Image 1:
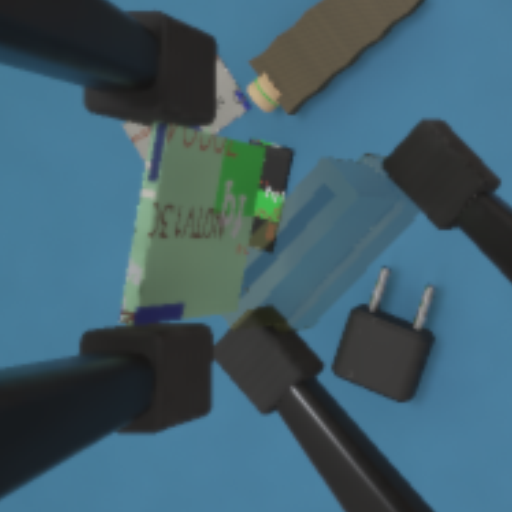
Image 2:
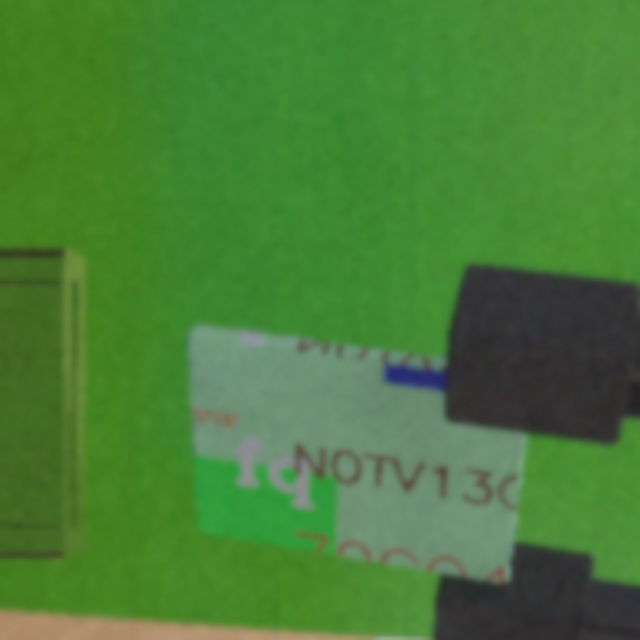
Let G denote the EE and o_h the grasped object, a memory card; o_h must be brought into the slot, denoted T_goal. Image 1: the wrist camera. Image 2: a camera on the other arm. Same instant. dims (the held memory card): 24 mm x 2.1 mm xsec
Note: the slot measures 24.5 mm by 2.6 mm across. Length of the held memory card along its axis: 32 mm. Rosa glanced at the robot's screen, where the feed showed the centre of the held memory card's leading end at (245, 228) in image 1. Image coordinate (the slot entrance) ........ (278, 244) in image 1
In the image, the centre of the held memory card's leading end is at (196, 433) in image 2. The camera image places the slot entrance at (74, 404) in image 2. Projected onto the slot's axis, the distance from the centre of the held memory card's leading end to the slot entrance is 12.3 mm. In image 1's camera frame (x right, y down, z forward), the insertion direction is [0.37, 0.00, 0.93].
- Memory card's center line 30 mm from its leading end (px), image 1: (151, 223)
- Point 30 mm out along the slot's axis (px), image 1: (160, 245)
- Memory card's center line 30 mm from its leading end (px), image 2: (498, 478)
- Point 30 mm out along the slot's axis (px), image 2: (374, 405)
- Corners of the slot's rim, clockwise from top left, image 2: (71, 280), (77, 283), (76, 525), (70, 527)
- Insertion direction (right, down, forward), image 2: [-0.99, -0.01, 0.12]
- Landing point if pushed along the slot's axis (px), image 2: (75, 432)
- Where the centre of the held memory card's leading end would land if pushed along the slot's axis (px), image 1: (288, 229)

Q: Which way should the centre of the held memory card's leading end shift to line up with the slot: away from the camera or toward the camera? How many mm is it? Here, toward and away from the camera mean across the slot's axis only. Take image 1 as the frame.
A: Away, 1.7 mm

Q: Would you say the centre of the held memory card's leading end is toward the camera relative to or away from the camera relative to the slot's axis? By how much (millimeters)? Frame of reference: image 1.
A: Toward, 1.7 mm

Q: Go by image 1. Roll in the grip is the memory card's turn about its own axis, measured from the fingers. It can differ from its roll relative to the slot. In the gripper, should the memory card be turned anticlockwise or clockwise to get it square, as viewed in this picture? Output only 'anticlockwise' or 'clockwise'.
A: anticlockwise

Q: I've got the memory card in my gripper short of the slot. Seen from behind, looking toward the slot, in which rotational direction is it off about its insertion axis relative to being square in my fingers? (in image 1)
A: Clockwise

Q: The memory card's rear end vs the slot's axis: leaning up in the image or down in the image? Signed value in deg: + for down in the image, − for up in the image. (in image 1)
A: -1

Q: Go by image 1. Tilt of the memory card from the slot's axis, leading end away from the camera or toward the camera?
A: Away

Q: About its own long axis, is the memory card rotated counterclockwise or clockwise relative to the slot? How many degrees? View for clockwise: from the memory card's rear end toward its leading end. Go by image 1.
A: Counterclockwise, 36°

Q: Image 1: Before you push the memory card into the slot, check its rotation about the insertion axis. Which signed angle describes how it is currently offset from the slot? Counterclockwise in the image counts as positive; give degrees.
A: +36°
